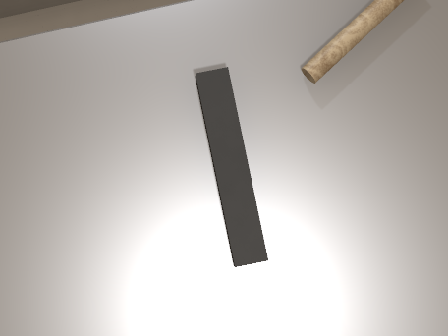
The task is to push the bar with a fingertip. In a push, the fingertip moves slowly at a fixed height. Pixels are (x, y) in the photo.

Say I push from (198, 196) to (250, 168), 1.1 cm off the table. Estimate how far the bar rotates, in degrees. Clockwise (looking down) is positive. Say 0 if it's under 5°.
-22
